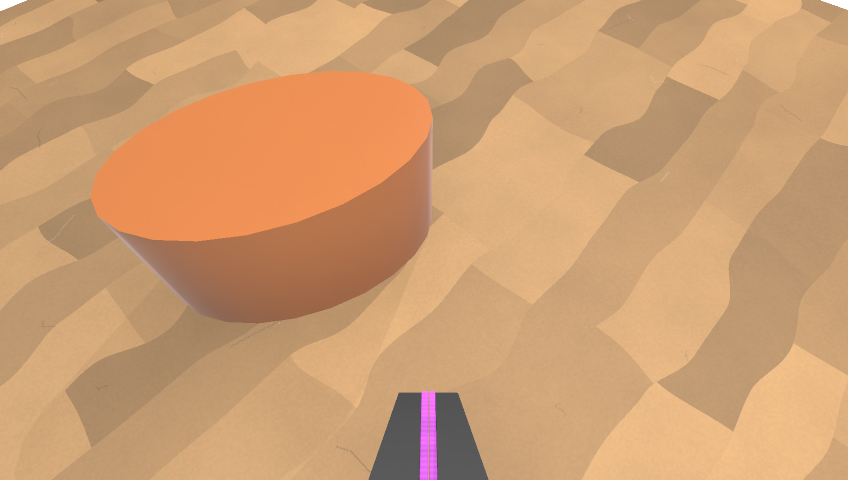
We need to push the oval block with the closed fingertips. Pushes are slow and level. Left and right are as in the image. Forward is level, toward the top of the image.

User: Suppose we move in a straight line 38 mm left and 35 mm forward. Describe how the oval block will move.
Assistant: It slides, and turns clockwise by about 20° (seen from above).

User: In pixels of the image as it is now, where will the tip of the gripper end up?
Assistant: (290, 268)

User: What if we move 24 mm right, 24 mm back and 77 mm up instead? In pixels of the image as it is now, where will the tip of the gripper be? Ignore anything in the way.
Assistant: (790, 461)

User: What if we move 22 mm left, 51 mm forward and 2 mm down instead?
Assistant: (351, 226)

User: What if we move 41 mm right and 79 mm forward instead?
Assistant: (553, 149)

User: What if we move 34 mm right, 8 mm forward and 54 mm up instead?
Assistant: (662, 245)

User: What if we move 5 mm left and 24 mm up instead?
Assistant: (402, 367)
